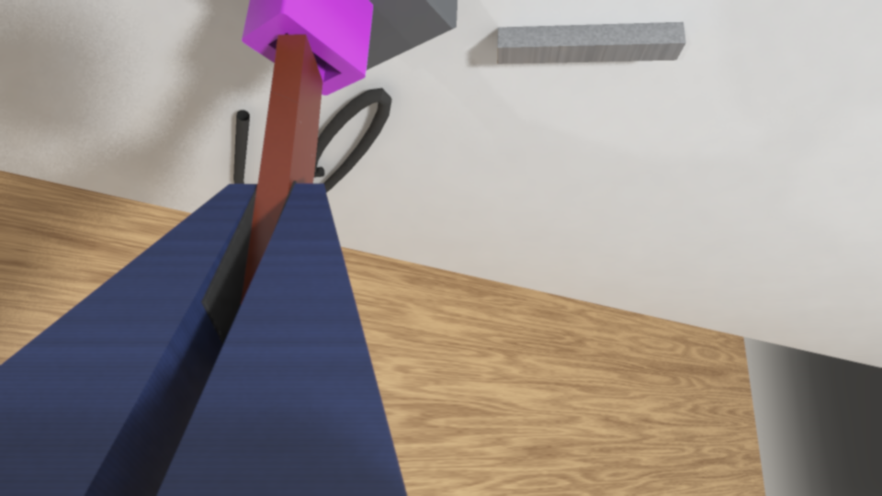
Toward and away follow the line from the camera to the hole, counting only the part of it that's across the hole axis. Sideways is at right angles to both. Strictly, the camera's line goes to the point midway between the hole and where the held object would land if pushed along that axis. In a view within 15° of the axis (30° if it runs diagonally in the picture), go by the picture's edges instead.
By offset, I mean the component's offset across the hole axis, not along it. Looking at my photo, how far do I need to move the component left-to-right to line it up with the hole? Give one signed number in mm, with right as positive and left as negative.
+1 mm

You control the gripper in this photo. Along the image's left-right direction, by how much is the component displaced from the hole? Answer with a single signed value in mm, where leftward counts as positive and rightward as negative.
+1 mm

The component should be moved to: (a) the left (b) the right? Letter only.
b

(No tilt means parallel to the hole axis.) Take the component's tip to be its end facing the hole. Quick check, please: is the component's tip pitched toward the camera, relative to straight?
No

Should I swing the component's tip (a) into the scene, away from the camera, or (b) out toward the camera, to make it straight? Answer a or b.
b

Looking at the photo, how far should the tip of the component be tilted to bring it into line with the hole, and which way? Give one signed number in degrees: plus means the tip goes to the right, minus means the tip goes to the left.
2°

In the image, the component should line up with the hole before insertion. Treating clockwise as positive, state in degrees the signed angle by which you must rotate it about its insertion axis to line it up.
-35°

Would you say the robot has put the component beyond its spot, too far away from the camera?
No

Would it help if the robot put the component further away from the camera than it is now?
Yes

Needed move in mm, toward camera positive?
-1 mm
